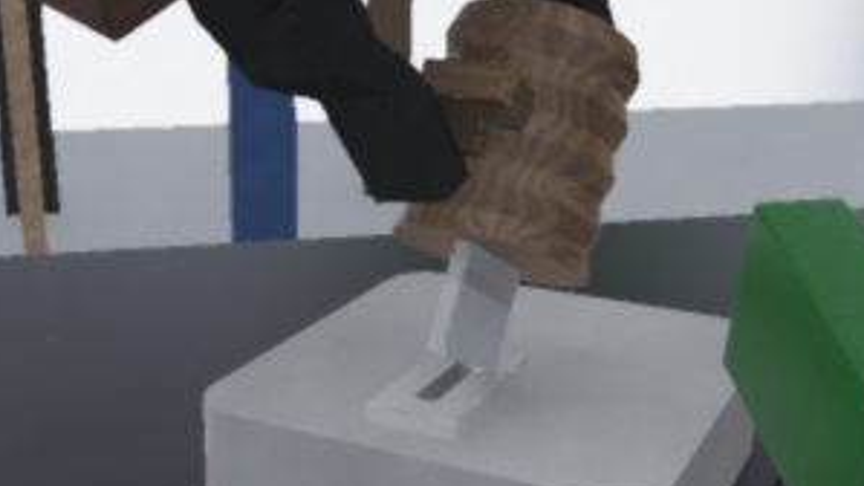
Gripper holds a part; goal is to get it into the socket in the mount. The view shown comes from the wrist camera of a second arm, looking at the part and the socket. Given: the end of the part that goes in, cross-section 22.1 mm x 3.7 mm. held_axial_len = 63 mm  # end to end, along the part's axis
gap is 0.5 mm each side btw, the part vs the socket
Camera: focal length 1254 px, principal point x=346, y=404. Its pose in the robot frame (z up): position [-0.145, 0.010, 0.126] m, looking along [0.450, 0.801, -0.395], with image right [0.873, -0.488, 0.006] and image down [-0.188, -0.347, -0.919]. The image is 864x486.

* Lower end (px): x=461, y=362
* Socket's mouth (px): x=449, y=379
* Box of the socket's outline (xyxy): [414, 358, 481, 400]
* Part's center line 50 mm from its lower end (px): x=530, y=104
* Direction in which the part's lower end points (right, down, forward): [-0.26, 0.97, -0.01]
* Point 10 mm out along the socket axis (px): x=451, y=329
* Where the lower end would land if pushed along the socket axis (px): x=460, y=390
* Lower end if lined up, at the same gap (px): x=450, y=351
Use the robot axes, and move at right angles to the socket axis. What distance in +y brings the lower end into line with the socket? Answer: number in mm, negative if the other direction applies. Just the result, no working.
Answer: +6
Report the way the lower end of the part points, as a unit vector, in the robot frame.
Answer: [-0.41, -0.22, -0.88]
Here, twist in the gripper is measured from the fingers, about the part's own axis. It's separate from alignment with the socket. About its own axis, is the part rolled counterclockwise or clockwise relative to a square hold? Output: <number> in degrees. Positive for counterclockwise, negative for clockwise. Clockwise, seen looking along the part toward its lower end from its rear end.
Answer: +10
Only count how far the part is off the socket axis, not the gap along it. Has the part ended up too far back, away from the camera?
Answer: No
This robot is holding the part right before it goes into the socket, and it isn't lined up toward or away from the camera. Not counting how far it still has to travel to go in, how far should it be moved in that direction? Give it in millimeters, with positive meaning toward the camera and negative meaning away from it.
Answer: -6 mm
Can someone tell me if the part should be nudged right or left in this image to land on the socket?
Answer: It should be nudged left.
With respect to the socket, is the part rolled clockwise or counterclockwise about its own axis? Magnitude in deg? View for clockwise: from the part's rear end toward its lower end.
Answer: Clockwise, 8 degrees
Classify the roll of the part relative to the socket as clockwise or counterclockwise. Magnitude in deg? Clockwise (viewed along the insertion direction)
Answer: Clockwise, 8 degrees
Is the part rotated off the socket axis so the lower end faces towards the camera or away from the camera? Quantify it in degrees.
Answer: Towards, 25 degrees
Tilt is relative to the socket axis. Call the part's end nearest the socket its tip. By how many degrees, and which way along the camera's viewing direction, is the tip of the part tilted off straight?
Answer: 25° toward the camera
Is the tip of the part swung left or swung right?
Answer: It's swung left.
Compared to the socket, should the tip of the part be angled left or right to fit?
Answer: Right.
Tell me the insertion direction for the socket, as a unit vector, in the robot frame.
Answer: [0.00, 0.00, -1.00]
